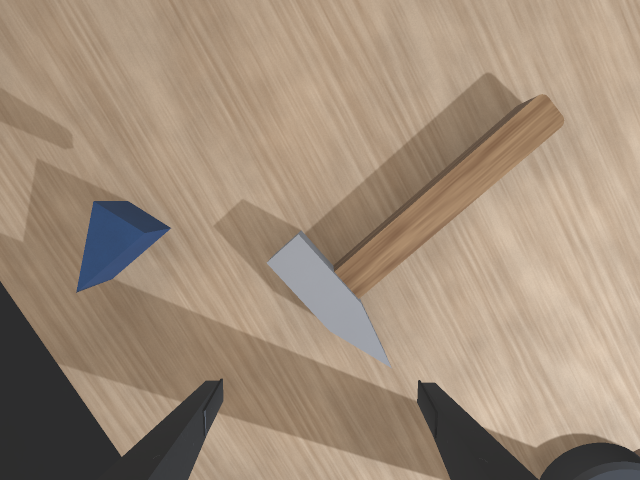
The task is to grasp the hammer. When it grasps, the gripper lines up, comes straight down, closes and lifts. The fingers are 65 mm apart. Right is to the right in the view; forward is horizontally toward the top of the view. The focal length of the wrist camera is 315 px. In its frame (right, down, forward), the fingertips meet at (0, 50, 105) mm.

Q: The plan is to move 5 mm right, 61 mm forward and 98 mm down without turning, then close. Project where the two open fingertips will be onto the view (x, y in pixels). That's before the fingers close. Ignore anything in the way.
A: (277, 204) and (382, 204)

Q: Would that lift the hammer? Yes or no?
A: No
